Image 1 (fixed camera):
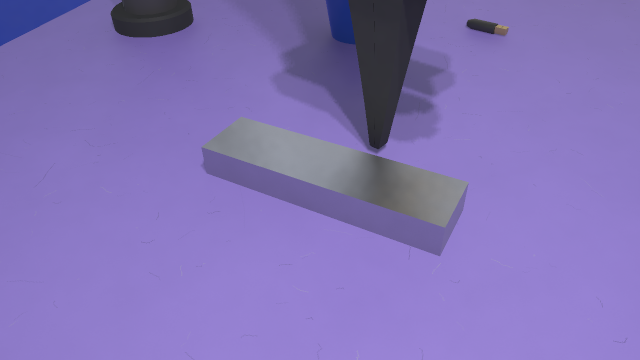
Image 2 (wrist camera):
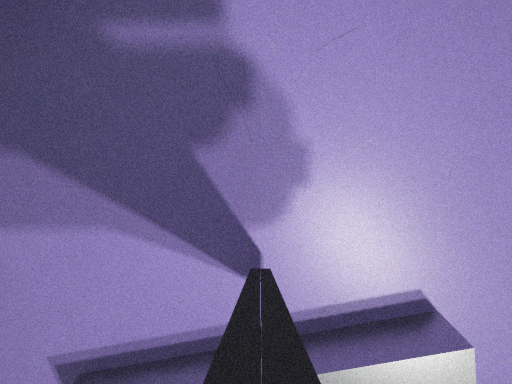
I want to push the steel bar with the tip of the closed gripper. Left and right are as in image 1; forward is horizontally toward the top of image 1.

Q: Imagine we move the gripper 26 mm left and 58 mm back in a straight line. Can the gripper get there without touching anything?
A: No
